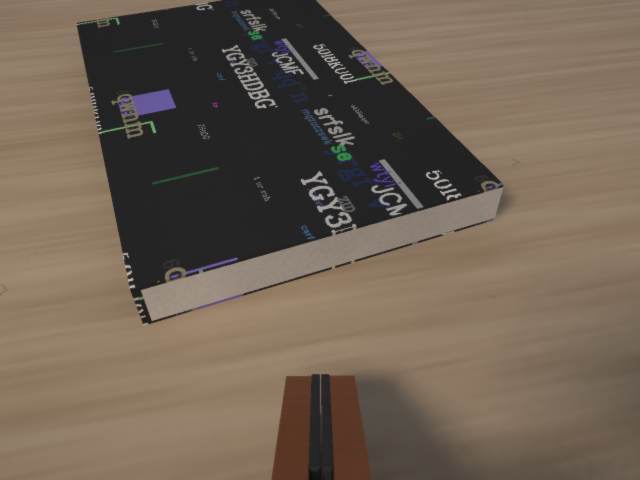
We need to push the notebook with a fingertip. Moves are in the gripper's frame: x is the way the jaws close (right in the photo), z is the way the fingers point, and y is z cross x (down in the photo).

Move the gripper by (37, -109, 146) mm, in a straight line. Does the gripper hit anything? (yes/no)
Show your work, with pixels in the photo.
Path of the gripper's tip: (320, 419) to (405, 6)
Height above the table: 8 mm to 12 mm
After 43 mm, a finger hits the notebook at (333, 232).
Answer: yes

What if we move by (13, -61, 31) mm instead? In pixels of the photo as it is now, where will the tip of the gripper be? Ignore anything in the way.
(376, 97)
